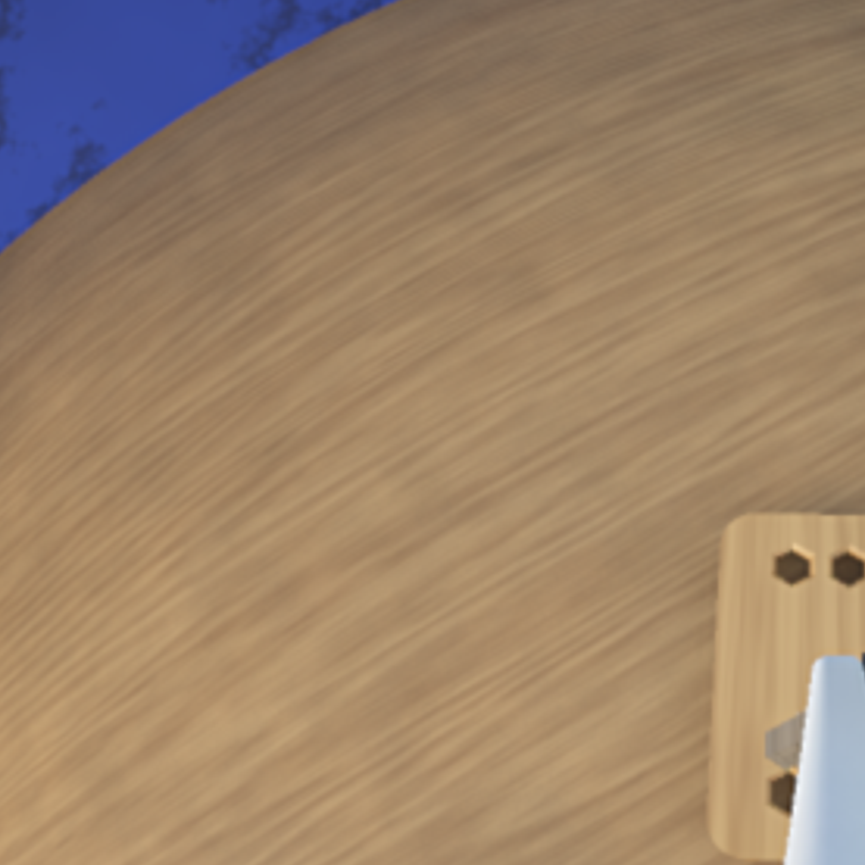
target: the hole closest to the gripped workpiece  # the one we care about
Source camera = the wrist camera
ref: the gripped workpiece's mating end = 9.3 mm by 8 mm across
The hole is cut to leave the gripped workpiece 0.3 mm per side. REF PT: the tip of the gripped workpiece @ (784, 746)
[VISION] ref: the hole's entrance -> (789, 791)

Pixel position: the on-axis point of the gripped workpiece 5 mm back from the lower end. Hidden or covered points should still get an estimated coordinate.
(793, 741)

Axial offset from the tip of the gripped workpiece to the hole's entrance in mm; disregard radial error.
Unclear when looking along the axis: about 29 to 49 mm. A side view would help.

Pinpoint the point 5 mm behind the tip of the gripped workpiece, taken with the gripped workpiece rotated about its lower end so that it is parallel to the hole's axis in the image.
(784, 741)

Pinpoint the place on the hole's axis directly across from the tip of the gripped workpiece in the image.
(795, 767)

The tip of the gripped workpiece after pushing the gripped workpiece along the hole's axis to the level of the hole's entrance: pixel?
(780, 774)

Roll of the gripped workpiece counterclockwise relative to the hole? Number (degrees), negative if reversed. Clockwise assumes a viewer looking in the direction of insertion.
2

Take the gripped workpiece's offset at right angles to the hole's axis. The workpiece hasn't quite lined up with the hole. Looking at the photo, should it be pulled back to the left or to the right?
It should be pulled back to the right.

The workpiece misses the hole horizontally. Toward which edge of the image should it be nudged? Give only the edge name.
right

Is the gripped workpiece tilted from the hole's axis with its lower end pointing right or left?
left

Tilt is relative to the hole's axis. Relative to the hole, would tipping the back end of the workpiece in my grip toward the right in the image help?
No

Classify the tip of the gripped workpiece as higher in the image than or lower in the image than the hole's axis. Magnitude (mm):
higher, 4.1 mm

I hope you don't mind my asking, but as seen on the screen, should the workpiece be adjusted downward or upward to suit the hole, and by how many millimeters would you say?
Downward, 4.1 mm
